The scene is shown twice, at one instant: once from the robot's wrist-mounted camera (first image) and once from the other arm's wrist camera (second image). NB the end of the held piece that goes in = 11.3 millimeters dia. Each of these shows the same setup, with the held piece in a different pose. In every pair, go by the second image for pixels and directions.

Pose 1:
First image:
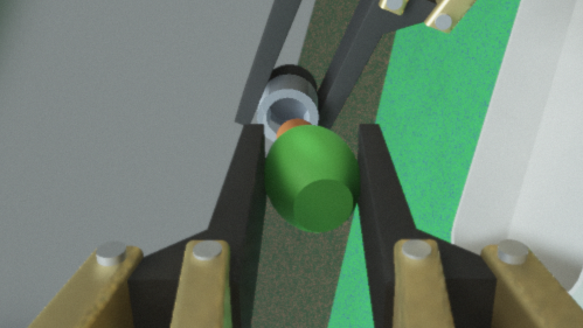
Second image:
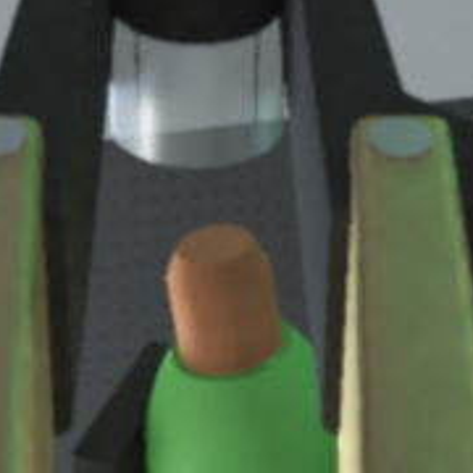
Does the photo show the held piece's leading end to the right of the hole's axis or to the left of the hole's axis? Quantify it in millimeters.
1.8 mm right
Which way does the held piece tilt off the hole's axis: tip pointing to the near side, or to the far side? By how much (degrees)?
5° to the far side
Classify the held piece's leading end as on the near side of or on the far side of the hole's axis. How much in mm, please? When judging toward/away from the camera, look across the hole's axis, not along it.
1.9 mm to the near side
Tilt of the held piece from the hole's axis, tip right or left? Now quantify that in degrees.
9° left
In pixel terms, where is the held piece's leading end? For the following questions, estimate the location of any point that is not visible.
(213, 244)
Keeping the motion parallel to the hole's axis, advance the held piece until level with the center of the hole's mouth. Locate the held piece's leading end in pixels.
(214, 132)

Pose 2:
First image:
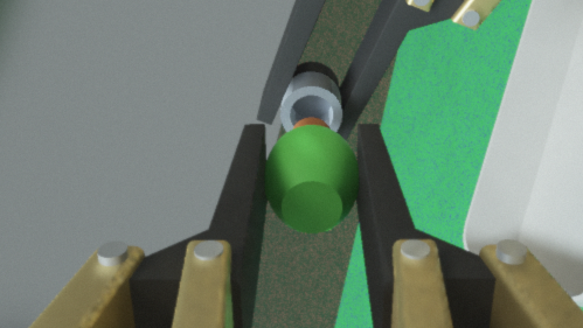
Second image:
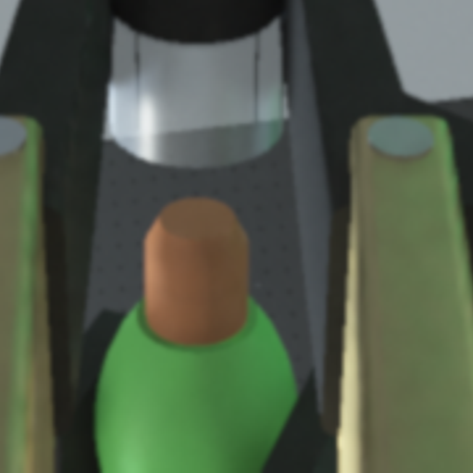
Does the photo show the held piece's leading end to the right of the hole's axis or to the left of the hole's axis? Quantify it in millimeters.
0.0 mm
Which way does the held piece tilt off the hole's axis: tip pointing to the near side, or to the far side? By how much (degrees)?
0°
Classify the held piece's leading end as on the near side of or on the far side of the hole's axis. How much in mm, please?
0.0 mm
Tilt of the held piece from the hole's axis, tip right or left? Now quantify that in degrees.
0°
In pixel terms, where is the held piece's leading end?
(197, 218)
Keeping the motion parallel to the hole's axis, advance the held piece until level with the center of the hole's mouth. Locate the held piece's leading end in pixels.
(197, 123)

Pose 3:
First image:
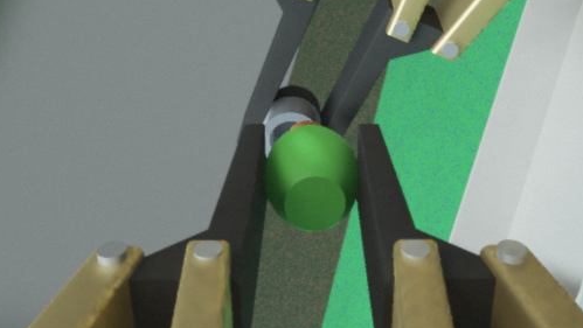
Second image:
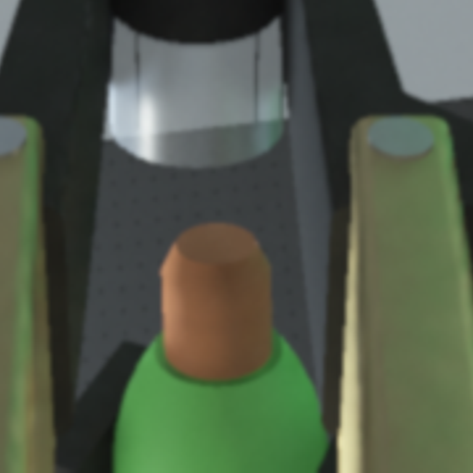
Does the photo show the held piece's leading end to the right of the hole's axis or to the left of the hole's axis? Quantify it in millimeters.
2.0 mm right
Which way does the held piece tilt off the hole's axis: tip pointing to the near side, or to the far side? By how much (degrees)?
4° to the far side
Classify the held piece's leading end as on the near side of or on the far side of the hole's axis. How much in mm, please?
7.7 mm to the near side
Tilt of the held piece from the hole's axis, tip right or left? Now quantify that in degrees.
2° left
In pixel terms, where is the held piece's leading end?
(215, 243)
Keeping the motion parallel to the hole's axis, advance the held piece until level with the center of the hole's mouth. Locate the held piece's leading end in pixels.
(215, 160)

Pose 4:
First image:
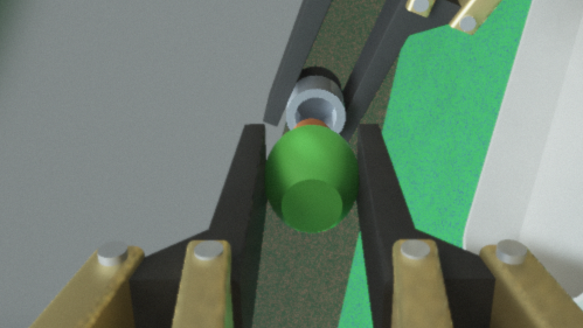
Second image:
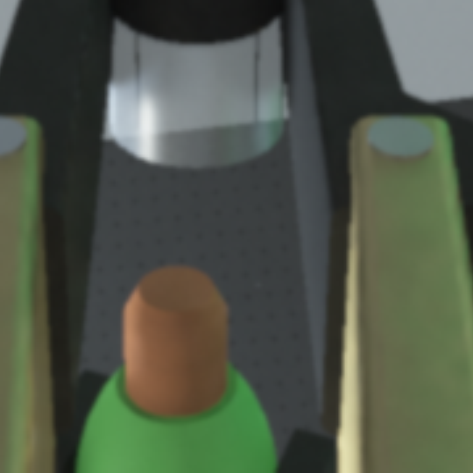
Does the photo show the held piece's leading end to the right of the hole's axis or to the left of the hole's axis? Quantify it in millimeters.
2.3 mm left
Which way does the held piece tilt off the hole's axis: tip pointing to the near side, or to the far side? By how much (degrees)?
0°
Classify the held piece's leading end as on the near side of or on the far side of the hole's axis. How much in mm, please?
2.1 mm to the near side
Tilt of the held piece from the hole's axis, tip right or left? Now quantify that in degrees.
0°
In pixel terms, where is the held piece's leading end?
(176, 288)
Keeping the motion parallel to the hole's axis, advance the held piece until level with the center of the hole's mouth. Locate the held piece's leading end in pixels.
(175, 132)
